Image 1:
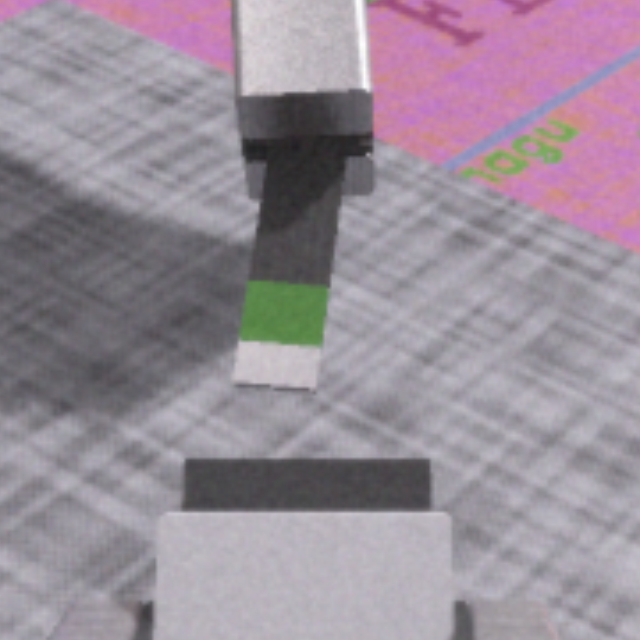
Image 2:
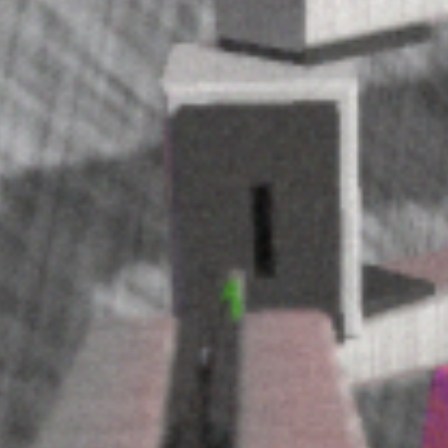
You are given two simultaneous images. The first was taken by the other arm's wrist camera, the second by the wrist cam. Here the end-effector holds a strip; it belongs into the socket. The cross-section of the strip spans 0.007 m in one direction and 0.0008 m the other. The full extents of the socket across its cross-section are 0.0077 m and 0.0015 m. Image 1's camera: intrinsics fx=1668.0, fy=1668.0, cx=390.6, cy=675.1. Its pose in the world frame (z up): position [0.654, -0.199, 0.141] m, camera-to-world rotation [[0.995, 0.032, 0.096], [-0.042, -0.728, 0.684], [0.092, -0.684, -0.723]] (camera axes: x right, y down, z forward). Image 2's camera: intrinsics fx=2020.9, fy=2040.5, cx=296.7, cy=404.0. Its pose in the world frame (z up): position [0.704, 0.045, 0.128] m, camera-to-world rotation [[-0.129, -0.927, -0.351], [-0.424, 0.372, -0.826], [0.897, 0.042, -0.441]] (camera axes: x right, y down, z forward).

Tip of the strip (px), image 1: (274, 387)
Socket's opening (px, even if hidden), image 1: (311, 493)
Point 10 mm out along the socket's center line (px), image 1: (313, 384)
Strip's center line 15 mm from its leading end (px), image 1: (295, 237)
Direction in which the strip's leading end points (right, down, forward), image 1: [-0.10, 0.94, -0.34]
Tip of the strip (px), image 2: (238, 315)
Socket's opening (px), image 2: (261, 233)
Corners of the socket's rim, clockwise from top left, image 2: (250, 187), (268, 187), (271, 279), (253, 279)
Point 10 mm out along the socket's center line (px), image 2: (257, 270)
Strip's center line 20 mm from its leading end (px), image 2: (220, 380)
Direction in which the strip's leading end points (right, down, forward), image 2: [0.03, -0.26, 0.97]
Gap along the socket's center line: 11 mm
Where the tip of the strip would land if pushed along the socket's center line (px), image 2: (243, 274)
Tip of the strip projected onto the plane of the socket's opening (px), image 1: (271, 502)
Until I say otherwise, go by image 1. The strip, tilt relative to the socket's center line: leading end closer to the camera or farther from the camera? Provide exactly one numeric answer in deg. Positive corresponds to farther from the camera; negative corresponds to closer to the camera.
-0.8
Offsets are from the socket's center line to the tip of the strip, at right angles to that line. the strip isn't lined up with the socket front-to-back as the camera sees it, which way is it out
back, away from the camera
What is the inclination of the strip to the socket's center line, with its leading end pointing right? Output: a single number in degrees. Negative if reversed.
-5.9
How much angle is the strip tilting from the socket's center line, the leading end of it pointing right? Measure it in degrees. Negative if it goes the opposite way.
-5.9
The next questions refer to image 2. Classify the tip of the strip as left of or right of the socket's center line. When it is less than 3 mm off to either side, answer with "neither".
neither
